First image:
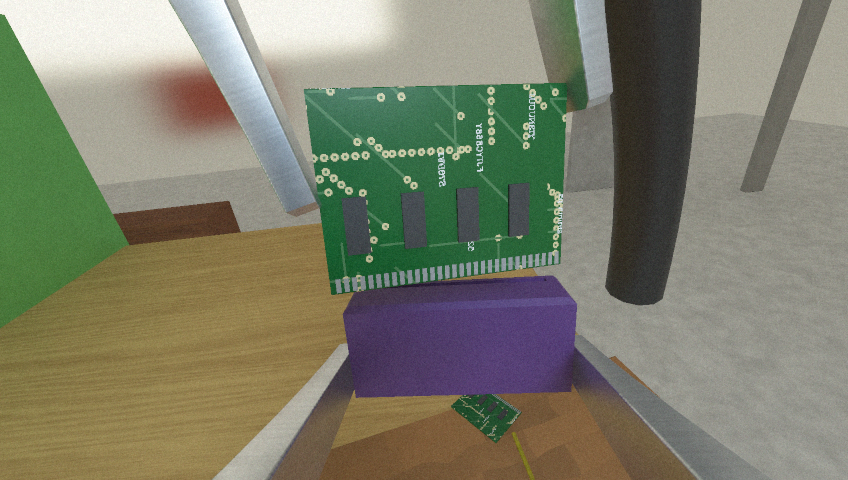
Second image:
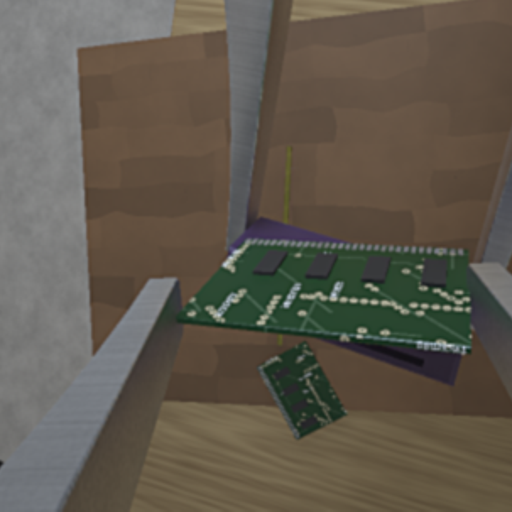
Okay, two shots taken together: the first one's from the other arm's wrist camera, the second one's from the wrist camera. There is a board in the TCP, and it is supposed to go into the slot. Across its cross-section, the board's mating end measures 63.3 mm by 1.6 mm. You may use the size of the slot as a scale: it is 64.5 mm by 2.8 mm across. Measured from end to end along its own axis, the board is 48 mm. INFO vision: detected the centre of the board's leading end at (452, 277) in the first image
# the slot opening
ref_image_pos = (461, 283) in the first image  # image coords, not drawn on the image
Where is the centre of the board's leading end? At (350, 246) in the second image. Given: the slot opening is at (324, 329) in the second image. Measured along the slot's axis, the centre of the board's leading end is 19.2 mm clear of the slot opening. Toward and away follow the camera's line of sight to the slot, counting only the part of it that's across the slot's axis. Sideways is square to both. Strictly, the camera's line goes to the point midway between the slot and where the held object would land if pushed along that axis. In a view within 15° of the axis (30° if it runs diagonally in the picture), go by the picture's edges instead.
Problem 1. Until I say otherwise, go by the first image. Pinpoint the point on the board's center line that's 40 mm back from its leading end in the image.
(446, 121)
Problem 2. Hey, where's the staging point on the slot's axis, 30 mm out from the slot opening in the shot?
(458, 207)
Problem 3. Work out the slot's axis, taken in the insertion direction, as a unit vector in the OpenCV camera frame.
[0.07, 0.95, 0.30]
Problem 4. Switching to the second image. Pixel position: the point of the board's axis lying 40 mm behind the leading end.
(318, 315)
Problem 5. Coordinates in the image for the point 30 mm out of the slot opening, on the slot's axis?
(302, 380)
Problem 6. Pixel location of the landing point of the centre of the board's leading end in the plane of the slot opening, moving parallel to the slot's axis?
(360, 225)
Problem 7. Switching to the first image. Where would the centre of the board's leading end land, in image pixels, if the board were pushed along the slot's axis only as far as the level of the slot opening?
(455, 339)
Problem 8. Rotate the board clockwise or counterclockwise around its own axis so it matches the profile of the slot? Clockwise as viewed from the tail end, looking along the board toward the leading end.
clockwise
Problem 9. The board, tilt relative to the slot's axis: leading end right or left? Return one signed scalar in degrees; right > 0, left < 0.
-0.4
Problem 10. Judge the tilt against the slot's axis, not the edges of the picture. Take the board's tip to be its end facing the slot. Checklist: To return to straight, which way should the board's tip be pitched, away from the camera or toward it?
The tip should be pitched 3.2° away from the camera.
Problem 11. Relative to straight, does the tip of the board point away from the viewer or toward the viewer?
toward
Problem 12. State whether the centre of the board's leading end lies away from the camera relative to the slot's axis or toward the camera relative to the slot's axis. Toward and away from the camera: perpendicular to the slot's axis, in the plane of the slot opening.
toward
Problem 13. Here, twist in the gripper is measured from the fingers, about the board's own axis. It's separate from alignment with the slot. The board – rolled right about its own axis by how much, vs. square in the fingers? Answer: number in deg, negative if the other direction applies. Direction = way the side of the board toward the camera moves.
0.4
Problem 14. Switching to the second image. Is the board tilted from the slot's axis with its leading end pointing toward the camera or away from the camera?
toward
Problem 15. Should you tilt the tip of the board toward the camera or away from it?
away
